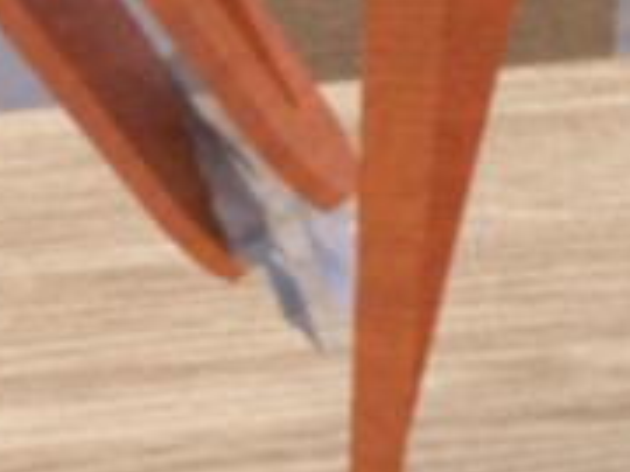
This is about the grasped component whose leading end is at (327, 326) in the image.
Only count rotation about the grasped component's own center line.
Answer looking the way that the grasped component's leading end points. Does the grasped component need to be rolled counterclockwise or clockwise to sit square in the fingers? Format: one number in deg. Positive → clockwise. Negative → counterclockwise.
+7
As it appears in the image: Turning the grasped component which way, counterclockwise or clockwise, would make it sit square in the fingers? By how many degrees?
Counterclockwise, 7 deg
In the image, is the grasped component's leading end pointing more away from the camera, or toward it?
Toward
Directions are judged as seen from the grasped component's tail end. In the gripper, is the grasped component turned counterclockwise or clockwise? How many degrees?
Counterclockwise, 7 deg
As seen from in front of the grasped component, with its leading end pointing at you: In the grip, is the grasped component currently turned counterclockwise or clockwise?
Clockwise
